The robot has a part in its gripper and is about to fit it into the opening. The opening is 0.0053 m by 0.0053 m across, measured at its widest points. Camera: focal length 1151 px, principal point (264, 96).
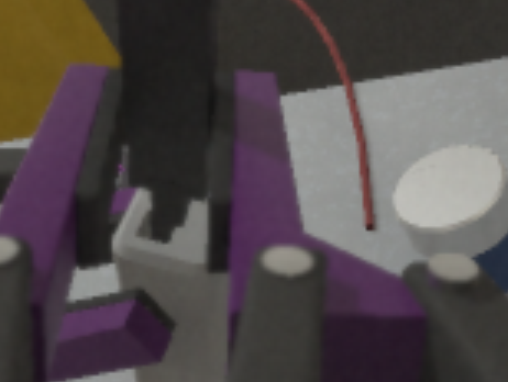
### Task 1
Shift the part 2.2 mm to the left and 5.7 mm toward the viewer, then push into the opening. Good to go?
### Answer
No. That move goes the wrong way. Swing the part's back end 3 degrees to the left and 6 degrees away from the viewer, pivoting on its leading end. Twist it 5 degrees clockwise, as seen from its back end. Shift the part 2.2 mm to the left and 5.7 mm away from the viewer. Then slide it straight in.
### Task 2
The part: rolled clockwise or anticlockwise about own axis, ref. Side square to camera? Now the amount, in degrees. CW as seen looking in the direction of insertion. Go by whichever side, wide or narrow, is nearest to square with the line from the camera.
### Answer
Hard to tell from this view: somewhere between 39 degrees clockwise and 6 degrees clockwise. I'd look again from closer, or from another side.
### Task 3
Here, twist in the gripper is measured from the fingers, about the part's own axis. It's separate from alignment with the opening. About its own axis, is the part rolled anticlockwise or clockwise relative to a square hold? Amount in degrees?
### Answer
Hard to tell from this view: somewhere between 22 degrees clockwise and 11 degrees anticlockwise. I'd look again from closer, or from another side.
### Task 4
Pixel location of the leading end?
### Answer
(171, 212)
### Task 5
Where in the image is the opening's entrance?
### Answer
(158, 226)
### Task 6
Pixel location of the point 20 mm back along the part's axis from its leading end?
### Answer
(170, 127)
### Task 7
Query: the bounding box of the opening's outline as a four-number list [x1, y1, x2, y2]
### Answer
[135, 209, 180, 243]
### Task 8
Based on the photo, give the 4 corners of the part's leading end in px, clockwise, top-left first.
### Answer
(160, 196), (191, 202), (183, 228), (151, 221)
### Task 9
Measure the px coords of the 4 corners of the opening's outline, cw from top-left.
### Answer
(148, 209), (180, 217), (168, 243), (135, 235)
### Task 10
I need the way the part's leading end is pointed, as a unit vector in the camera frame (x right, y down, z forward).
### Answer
[-0.05, 0.64, 0.77]
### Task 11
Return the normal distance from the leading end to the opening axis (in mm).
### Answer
6.1
